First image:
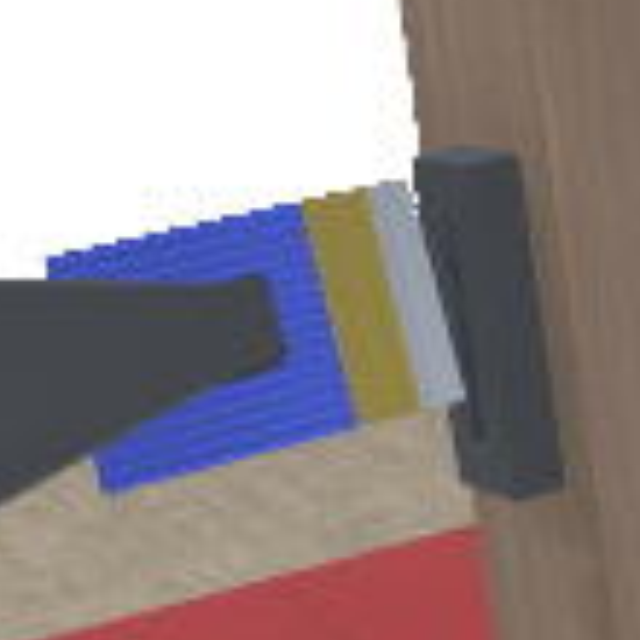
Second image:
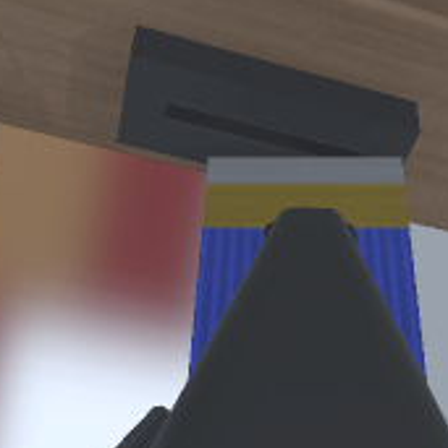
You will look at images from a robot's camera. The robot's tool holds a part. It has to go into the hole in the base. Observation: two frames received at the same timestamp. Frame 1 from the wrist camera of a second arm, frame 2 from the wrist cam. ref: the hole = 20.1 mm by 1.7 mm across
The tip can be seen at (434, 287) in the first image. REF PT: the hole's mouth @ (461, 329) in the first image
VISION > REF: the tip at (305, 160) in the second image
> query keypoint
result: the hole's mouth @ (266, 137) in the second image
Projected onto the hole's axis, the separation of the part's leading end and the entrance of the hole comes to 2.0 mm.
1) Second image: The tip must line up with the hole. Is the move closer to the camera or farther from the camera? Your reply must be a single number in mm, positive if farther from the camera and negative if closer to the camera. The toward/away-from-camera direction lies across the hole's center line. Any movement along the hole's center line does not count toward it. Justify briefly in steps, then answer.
The second image: tip at (305, 160), hole at (266, 137)
The first image: tip at (434, 287), hole at (461, 329)
Let g be the gap along the axis, d the offset away from the second image's camera, and s the offset to the right in the second image
s ≈ 3.9 mm
In the second image it looks 1.9 mm out along the axis: 0.6 g + 0.8 d - 0.03 s = 1.9
In the first image it looks 1.3 mm out along the axis: 0.9 g - 0.43 d = 1.3
Solving: g = 2.0 mm, d = 1.1 mm
Final answer: -1.1
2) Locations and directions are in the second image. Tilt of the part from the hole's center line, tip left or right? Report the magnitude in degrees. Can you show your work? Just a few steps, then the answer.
Tip at (305, 160)
10 mm back along its center line: (305, 229)
If it were straight, that would be at (303, 229)
The difference has a component of 2.0 px right
At about 10.79 px/mm, that's 2.0 / 10.79 = 0.2 mm
Its back end leans asin(0.2 / 10) = 1° that way, so its tip points left
Final answer: Left, 1°
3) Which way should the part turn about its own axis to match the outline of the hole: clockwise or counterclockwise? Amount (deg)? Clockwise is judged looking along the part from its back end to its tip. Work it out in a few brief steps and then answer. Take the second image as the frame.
Across its tip, its midline runs from (210, 160) to (400, 160)
Matched to the hole, that would run from (211, 138) to (393, 181)
So it's rolled about 16° counterclockwise
Final answer: Clockwise, 16°
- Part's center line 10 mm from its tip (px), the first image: (327, 313)
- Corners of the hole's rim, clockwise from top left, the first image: (439, 210), (448, 212), (484, 446), (474, 443)
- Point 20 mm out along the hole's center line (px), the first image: (247, 387)
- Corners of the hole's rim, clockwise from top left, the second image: (168, 104), (364, 155), (359, 168), (165, 118)
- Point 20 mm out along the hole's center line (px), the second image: (257, 281)
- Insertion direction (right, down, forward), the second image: [0.02, -0.80, 0.60]
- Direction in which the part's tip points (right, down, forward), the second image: [0.00, -0.81, 0.59]
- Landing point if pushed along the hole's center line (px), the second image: (305, 148)
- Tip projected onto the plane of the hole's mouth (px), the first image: (455, 282)
